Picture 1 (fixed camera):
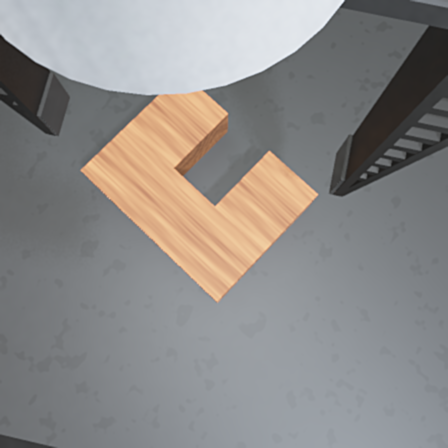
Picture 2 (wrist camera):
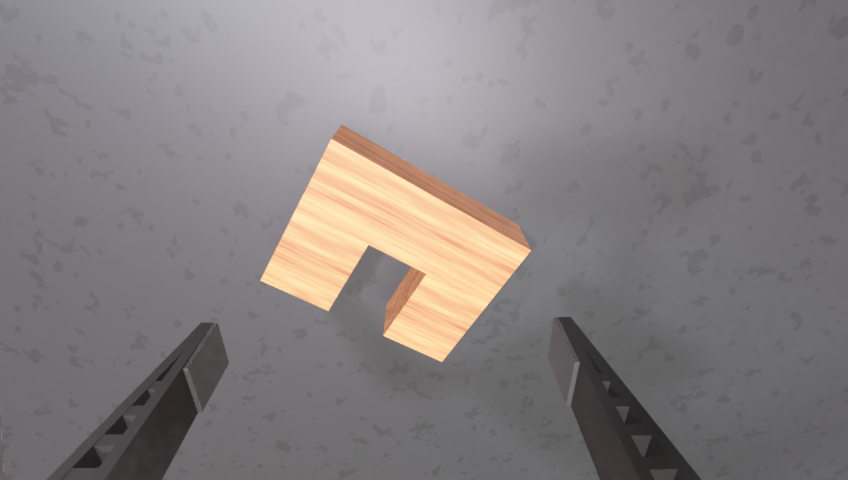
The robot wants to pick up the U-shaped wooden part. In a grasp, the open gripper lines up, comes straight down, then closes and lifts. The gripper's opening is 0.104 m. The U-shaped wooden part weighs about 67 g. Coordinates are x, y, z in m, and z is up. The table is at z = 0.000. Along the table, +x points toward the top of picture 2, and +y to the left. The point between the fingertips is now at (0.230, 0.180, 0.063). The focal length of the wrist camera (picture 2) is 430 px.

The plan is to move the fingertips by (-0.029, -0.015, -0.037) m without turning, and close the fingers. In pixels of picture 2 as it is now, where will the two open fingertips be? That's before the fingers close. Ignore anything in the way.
(309, 338) and (552, 334)

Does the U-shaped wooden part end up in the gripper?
No.

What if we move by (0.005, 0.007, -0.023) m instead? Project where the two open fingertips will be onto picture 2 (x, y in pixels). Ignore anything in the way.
(227, 291) and (516, 286)

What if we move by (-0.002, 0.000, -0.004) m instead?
(230, 340) and (546, 335)

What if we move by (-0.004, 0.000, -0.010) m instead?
(238, 331) and (540, 326)

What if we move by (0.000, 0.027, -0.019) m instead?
(168, 308) and (460, 304)

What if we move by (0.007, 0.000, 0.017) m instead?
(193, 364) and (571, 357)

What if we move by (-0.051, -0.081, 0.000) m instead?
(471, 446) and (746, 441)

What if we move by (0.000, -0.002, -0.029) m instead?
(260, 292) and (535, 288)
